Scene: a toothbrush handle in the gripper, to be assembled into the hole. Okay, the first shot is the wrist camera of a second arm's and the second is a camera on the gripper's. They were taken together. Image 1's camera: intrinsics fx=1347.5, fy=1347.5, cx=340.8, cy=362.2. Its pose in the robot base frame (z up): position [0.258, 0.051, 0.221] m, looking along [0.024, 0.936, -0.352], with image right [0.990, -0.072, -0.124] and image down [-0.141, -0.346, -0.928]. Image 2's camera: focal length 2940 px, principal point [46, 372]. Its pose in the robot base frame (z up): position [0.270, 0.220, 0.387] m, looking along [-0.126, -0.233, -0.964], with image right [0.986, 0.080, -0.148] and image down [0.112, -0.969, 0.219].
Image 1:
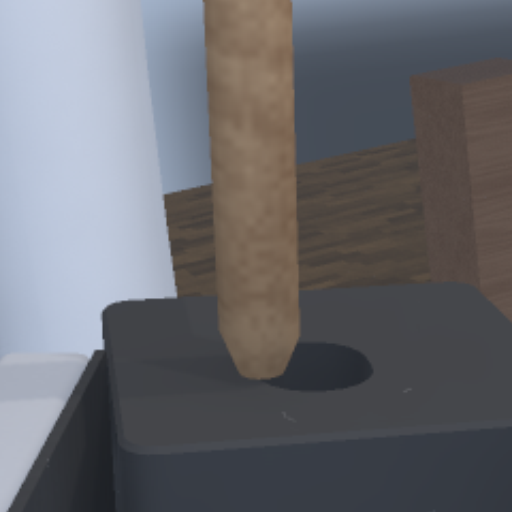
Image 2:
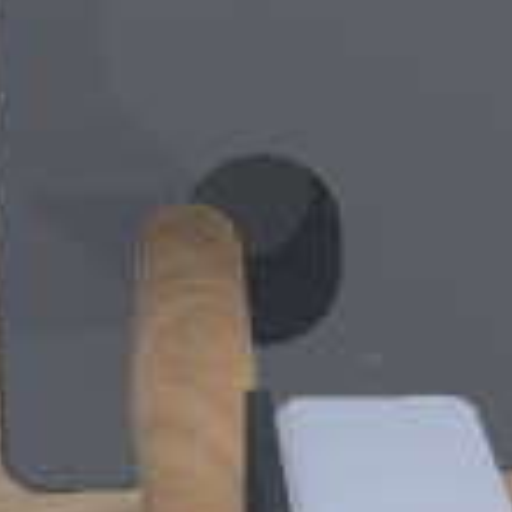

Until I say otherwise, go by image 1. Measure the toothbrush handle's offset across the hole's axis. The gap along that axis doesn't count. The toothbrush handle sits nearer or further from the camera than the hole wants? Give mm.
Nearer, 1.1 mm.
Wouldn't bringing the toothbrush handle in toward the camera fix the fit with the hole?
No
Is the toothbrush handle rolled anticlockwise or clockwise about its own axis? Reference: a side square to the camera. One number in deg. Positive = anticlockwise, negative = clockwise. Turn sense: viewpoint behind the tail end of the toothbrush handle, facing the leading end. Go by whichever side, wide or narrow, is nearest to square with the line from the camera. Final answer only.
10
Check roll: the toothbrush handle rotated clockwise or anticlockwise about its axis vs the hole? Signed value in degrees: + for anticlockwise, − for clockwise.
2
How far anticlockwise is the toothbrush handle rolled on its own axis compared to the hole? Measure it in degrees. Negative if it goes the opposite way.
2
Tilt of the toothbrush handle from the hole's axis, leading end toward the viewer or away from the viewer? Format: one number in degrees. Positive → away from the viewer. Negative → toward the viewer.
1
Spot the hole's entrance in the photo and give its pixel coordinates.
[311, 365]
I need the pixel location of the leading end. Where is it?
[260, 367]
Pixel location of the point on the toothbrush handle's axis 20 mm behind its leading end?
[253, 172]
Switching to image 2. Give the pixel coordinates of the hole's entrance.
[260, 251]
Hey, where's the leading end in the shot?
[189, 259]
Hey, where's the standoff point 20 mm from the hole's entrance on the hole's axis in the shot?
[275, 307]
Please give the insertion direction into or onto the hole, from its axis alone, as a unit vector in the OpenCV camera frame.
[0.02, -0.23, 0.97]
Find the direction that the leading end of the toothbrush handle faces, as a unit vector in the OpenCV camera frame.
[0.04, -0.25, 0.97]
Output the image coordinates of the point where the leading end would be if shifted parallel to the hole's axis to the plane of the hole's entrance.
[189, 258]
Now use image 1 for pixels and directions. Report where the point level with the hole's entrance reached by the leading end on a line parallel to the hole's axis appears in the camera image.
[260, 370]
